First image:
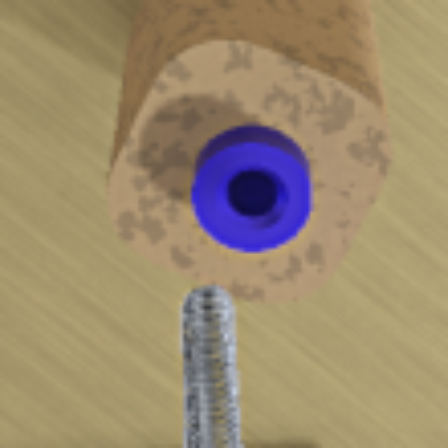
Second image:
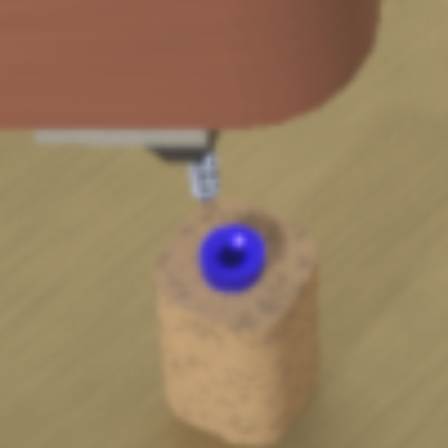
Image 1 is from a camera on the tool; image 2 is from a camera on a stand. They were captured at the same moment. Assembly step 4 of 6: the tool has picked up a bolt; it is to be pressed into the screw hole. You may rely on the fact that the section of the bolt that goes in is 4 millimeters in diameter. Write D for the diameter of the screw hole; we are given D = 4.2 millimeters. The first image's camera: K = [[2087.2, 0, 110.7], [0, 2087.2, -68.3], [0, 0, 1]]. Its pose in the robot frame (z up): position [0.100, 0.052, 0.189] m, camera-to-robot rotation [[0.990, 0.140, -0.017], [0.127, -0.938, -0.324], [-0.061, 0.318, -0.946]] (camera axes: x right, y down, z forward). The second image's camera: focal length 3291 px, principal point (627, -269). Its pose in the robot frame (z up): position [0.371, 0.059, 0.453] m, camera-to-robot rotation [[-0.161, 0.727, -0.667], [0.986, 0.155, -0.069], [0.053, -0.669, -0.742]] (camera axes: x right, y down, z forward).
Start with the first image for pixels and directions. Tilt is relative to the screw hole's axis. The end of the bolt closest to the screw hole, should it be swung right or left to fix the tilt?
It should be swung right.

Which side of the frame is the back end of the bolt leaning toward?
Right

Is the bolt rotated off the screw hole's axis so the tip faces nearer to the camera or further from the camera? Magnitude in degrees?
1° nearer

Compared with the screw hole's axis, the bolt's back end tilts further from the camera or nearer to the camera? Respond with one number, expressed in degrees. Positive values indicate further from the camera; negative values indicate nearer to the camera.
1

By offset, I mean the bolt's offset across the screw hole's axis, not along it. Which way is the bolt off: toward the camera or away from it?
Away from the camera, 3.7 mm.

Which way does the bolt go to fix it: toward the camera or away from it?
Toward the camera, 3.7 mm.

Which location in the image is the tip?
(207, 305)

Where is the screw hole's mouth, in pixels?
(252, 198)

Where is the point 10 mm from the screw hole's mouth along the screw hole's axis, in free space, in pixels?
(252, 256)

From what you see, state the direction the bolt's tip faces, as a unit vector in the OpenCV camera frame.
[0.02, -0.34, 0.94]

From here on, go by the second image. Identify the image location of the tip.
(206, 190)

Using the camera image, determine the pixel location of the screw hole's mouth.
(232, 252)

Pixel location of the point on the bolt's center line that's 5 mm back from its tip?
(204, 171)

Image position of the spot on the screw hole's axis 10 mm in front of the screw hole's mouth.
(229, 214)

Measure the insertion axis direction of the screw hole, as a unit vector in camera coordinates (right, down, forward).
[-0.05, 0.67, 0.74]

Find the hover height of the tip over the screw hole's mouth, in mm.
11.0

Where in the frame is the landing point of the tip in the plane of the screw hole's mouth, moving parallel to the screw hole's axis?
(209, 231)

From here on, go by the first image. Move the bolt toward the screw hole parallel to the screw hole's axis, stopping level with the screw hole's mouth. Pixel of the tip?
(209, 239)
